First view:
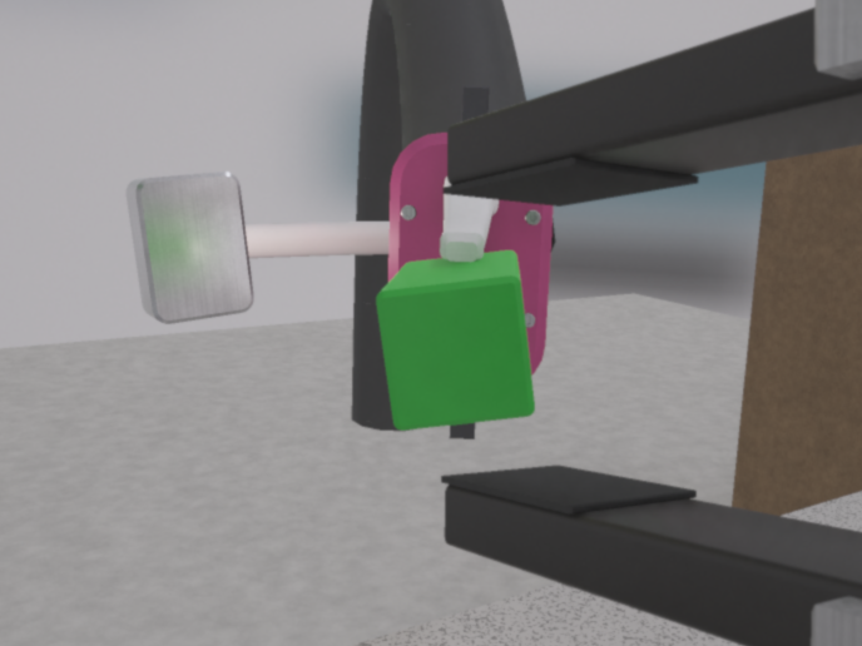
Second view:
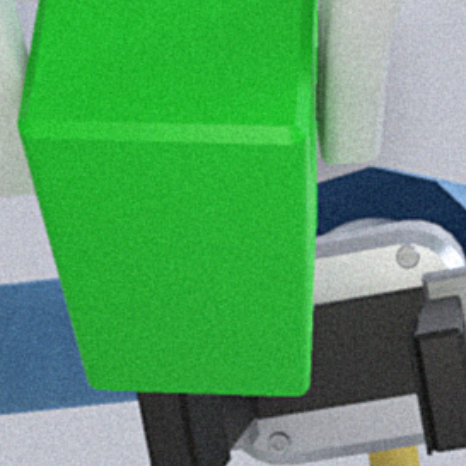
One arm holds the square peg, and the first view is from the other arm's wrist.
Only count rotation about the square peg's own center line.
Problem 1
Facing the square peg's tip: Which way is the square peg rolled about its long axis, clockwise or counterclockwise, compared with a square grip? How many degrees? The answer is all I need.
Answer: 9° counterclockwise
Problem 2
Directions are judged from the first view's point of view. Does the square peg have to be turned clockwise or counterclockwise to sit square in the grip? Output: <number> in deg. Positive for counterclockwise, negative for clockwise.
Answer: -9
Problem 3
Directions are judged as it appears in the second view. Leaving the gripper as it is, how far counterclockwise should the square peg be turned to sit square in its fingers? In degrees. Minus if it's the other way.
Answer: 9
